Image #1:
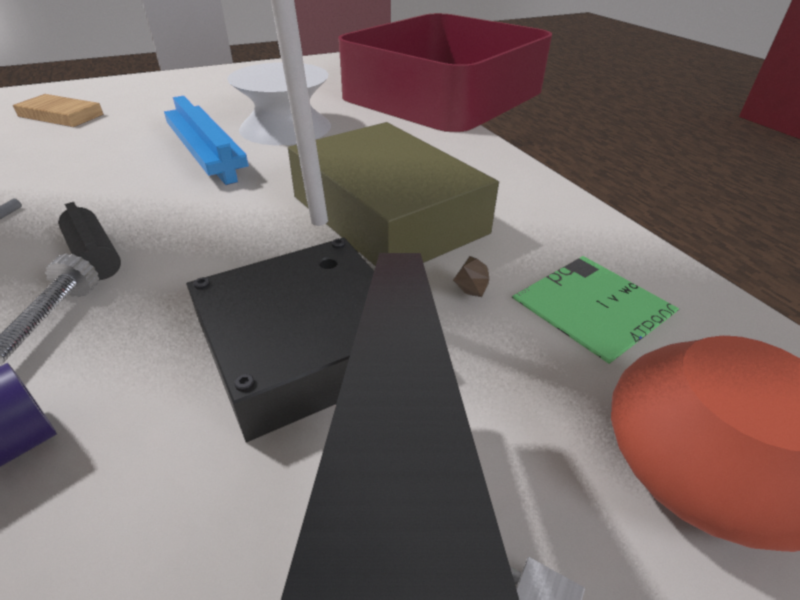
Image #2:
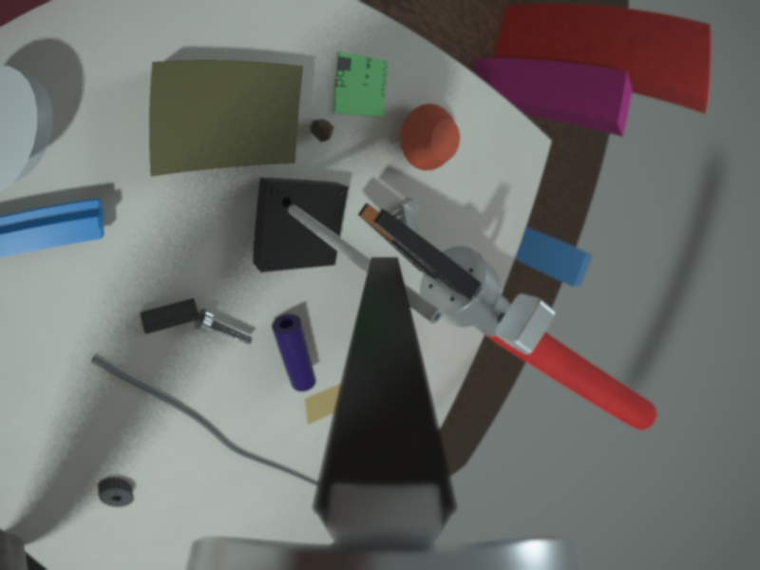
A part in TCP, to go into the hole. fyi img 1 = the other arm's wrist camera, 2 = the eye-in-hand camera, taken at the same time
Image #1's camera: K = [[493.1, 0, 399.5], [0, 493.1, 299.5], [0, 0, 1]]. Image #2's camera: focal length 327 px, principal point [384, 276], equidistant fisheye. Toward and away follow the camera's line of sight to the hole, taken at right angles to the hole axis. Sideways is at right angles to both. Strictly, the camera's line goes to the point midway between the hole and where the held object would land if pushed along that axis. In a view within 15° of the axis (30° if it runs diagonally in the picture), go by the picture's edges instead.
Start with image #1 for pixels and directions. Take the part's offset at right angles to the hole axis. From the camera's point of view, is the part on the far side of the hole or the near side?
The far side
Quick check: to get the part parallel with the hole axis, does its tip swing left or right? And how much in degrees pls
Left, 3°
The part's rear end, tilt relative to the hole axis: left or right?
Left
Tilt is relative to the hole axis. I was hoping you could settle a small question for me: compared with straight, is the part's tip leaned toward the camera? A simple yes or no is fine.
No
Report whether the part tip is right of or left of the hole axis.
Left
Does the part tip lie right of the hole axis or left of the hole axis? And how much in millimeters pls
Left, 2 mm
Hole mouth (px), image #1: [328, 262]
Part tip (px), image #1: [319, 221]
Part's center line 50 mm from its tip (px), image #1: [298, 96]
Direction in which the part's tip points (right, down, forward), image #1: [0.03, 0.74, 0.67]
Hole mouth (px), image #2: [286, 202]
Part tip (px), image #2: [292, 209]
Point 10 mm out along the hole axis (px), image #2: [292, 205]
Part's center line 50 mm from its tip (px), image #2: [328, 236]
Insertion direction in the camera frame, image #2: [-0.63, -0.41, 0.66]
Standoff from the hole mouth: 19 mm
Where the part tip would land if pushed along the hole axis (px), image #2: [282, 203]
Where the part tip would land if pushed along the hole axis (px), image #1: [323, 259]
